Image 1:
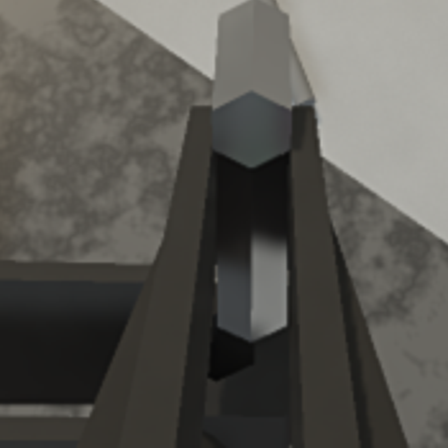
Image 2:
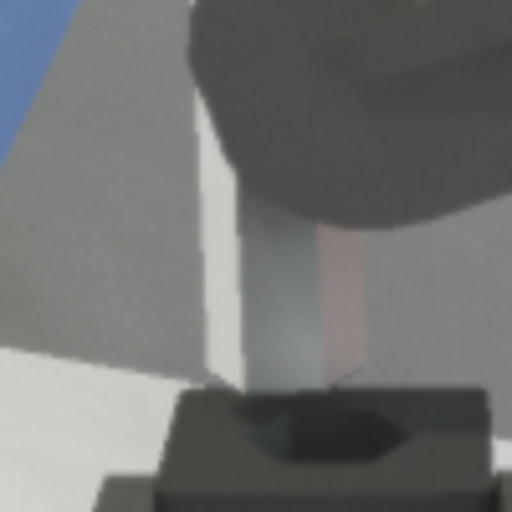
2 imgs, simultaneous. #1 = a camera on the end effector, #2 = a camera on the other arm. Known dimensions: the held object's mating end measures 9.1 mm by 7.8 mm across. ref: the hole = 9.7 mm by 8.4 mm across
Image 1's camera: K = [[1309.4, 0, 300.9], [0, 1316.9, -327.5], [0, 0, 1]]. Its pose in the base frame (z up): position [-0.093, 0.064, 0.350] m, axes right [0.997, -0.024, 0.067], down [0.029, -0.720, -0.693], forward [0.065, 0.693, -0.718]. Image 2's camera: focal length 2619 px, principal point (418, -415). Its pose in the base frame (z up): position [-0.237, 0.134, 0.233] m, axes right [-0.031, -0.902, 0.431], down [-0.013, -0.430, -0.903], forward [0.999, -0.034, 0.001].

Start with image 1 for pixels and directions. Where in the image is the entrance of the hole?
(218, 346)
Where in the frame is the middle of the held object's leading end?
(251, 314)
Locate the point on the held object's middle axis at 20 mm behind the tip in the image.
(252, 169)
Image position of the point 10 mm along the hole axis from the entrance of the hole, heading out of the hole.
(219, 277)
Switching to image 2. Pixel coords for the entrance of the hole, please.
(329, 436)
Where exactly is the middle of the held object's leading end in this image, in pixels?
(287, 376)
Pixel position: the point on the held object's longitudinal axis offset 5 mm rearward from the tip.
(284, 290)
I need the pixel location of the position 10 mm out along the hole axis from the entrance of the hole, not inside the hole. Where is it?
(328, 259)
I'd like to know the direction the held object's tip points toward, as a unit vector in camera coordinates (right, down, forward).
[0.04, 1.00, 0.05]
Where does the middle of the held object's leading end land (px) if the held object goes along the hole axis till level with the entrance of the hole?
(288, 413)
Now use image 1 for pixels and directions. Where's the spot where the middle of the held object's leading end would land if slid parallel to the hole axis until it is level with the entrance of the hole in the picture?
(251, 328)
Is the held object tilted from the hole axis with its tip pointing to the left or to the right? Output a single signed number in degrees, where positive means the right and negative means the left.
1
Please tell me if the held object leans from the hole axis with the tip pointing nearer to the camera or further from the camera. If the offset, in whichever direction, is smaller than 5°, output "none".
none
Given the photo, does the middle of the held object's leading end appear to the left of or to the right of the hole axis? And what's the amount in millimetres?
right, 4 mm
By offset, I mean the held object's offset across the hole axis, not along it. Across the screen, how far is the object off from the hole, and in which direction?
4 mm to the right
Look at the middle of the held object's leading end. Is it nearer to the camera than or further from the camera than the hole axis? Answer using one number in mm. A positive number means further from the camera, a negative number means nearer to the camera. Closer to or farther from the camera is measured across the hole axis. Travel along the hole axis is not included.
2
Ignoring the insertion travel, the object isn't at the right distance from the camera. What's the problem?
It's too far from the camera.
